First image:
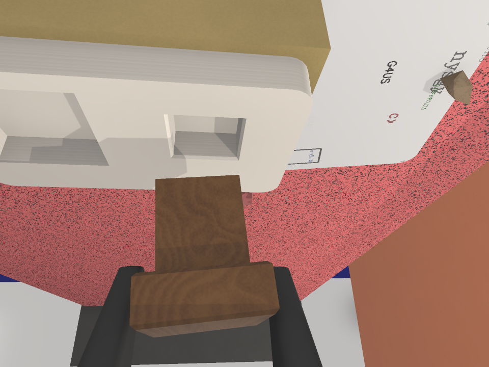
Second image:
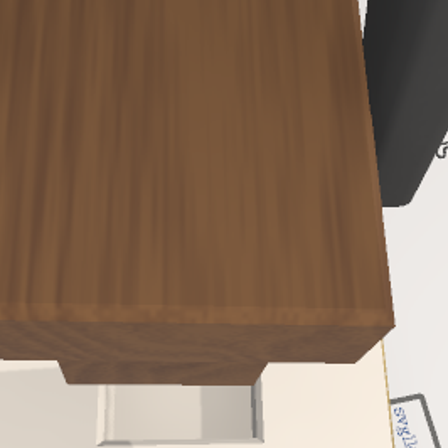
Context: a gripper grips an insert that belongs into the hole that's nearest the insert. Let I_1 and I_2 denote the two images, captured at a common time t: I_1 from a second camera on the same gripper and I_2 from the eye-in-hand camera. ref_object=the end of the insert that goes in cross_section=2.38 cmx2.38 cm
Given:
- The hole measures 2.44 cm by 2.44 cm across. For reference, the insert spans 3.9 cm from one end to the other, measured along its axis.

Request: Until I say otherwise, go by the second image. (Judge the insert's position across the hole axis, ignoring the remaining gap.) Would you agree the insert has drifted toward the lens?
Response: No

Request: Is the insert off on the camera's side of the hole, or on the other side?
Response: the other side

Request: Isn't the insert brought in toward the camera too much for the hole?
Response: No

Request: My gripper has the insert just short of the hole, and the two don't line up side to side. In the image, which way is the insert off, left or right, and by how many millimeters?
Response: Left, 1.0 mm

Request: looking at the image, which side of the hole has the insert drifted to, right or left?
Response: left

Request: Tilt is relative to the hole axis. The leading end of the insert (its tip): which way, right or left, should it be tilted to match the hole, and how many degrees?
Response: Right, 5.3°

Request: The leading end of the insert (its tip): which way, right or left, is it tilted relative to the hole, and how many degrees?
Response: Left, 5.3°

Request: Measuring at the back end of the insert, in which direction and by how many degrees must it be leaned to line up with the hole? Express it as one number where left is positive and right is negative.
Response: +5.3°
